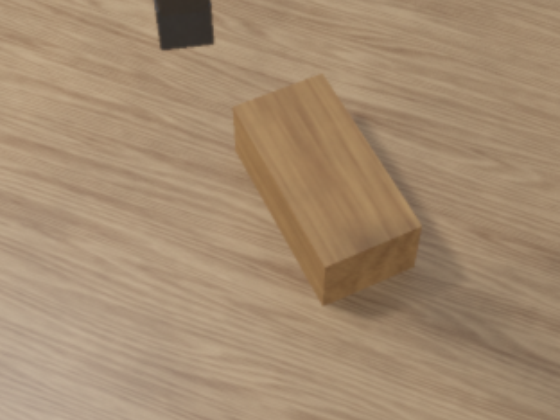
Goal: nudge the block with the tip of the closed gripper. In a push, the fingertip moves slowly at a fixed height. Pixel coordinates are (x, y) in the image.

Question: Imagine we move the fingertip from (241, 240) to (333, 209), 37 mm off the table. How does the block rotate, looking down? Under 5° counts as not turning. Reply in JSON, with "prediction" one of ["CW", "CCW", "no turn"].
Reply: {"prediction": "CCW"}
